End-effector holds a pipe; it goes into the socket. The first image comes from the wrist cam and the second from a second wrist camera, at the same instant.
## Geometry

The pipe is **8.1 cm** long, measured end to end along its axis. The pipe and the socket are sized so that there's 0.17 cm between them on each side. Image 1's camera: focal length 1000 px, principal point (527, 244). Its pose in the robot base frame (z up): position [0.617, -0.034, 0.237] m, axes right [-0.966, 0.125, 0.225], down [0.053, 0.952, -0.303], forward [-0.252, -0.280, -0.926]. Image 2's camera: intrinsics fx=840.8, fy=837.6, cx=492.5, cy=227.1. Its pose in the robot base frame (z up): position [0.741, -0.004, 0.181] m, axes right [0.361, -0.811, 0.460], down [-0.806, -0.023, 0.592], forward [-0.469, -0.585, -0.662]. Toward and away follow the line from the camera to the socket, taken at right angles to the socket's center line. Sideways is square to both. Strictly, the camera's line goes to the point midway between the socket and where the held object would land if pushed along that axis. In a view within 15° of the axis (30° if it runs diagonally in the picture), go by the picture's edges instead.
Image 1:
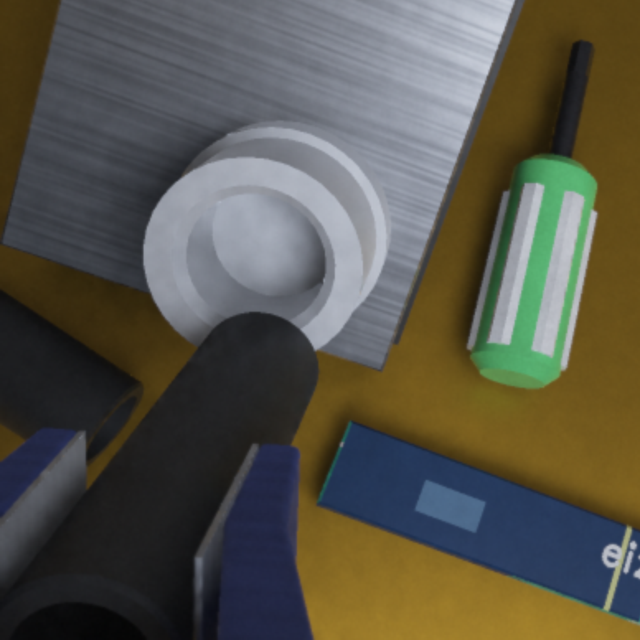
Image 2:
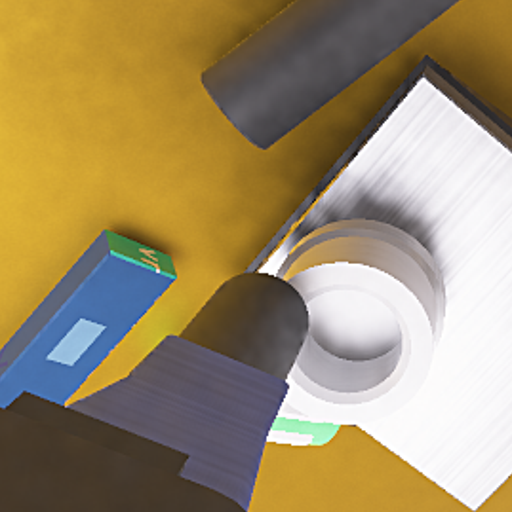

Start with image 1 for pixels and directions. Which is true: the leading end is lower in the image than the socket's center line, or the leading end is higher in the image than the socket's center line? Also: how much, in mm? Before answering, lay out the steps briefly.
Leading end at (259, 367), socket at (253, 264)
Gap along the axis ≈ 1.1 mm
Pushed straight in, it lands at (260, 365)
Its miss has a component of 101.3 px down in the image
Scale that way ≈ 5.15 px/mm
Offset = 101.3 / 5.15 = 19.7 mm
Answer: lower, 19.7 mm
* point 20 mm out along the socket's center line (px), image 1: (223, 301)
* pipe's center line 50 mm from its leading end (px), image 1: (173, 512)
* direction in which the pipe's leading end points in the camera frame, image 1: [-0.02, -0.28, 0.96]
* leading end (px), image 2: (258, 319)
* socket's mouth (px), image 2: (345, 345)
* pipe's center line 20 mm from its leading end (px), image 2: (234, 358)
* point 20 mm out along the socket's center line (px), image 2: (330, 387)
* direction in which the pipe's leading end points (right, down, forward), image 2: [-0.02, -0.28, 0.96]
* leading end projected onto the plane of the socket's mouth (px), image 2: (260, 317)
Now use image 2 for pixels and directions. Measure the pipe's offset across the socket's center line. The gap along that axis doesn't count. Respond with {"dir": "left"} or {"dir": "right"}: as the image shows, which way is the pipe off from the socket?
{"dir": "left"}
